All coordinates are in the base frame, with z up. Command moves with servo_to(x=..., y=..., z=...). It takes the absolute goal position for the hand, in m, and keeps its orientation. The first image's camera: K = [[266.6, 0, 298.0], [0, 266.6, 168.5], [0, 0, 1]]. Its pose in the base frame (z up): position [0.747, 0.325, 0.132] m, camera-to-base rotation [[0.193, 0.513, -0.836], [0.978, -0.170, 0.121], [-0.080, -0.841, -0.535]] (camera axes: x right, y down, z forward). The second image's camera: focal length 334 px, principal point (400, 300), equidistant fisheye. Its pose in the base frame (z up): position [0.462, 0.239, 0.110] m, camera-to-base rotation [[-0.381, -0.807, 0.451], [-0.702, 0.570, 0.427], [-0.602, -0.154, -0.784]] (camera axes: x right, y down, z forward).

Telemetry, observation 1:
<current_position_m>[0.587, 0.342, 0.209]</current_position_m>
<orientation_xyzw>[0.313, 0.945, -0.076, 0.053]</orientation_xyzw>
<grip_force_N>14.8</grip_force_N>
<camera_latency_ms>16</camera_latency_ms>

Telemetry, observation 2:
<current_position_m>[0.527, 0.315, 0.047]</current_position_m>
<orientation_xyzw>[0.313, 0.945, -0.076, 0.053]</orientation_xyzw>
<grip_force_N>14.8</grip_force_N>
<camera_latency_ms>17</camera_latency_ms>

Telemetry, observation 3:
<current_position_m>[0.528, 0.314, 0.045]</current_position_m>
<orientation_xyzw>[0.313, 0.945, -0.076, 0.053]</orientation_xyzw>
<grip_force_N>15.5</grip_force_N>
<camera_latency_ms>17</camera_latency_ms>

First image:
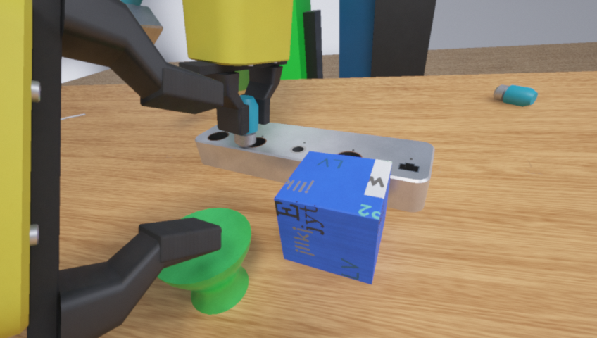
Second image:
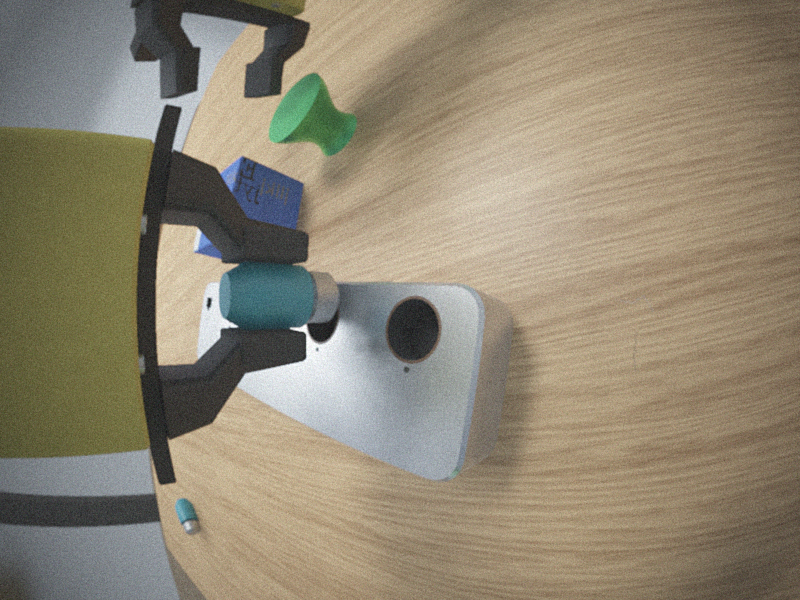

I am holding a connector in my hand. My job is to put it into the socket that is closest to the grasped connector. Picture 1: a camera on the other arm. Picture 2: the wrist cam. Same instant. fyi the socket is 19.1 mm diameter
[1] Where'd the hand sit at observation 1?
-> [0.587, 0.342, 0.209]
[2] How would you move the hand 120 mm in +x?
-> servo_to(x=0.648, y=0.314, z=0.045)
